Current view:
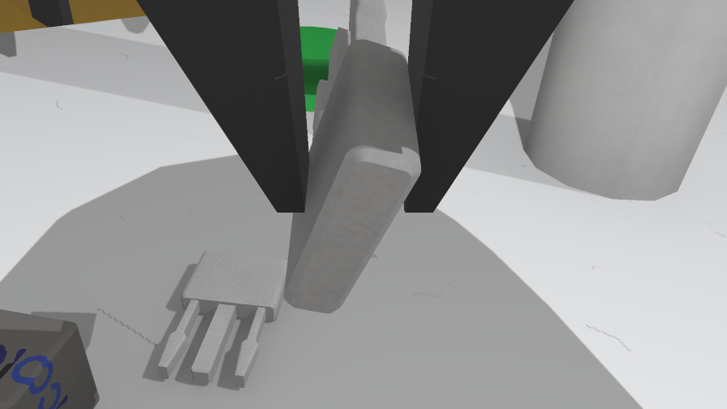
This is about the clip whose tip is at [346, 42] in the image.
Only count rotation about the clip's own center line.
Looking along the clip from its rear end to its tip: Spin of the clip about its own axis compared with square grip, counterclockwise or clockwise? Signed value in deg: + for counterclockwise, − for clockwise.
-19

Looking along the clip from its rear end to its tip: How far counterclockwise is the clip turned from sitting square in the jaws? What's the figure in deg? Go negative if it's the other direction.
-19

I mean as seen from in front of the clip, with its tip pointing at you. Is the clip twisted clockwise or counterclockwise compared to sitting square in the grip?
Counterclockwise
